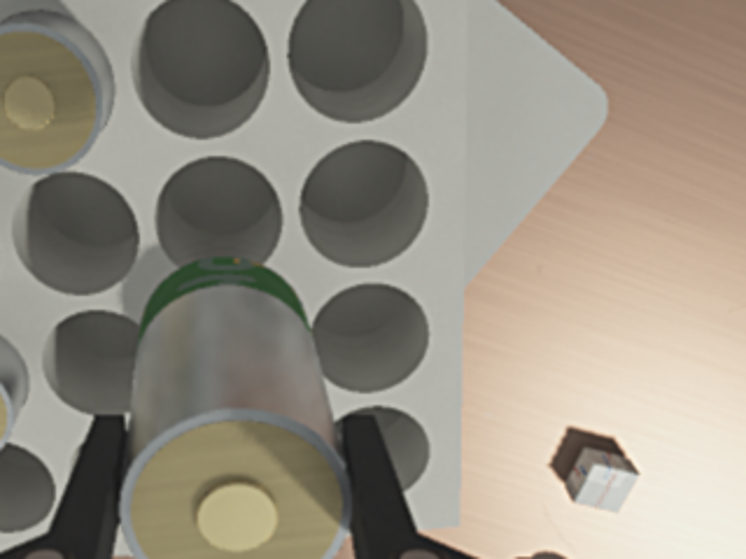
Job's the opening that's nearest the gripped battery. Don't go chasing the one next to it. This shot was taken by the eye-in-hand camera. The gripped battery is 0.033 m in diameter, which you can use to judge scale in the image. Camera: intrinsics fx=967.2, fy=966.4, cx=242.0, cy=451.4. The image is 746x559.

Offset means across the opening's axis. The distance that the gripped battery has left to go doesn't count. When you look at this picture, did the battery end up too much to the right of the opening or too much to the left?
right
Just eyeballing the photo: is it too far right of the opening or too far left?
It's too far right.
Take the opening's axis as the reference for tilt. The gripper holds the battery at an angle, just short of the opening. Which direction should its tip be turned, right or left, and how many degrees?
Right, 3 degrees
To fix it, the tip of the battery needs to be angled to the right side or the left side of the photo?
It needs to be angled to the right side.
